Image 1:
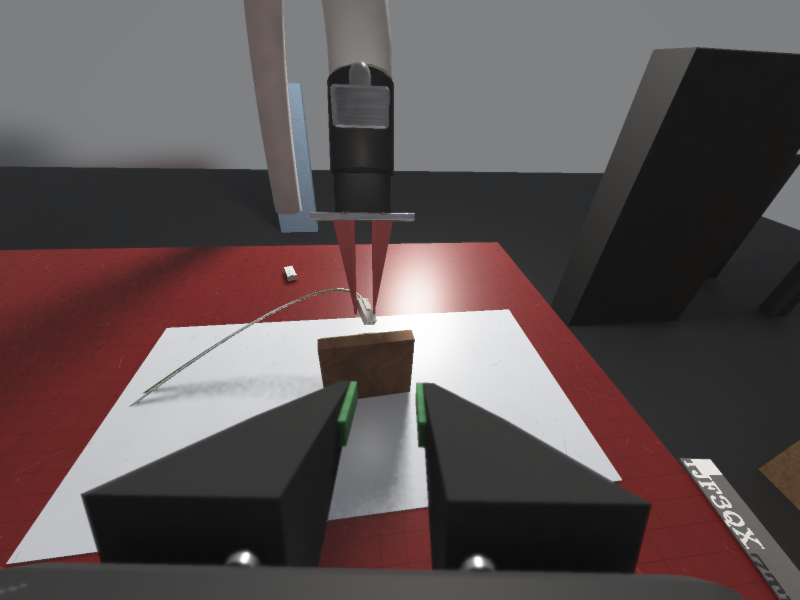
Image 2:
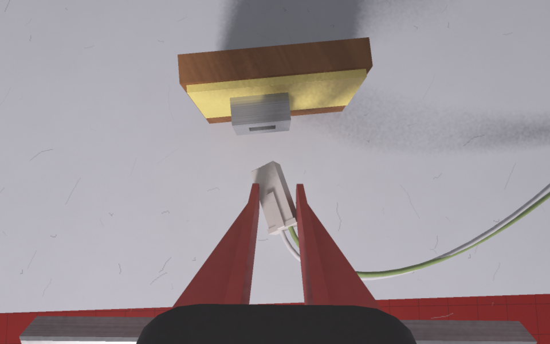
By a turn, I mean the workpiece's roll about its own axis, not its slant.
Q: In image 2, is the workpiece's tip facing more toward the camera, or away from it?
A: Away
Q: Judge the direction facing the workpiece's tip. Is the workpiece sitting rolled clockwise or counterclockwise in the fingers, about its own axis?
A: Clockwise
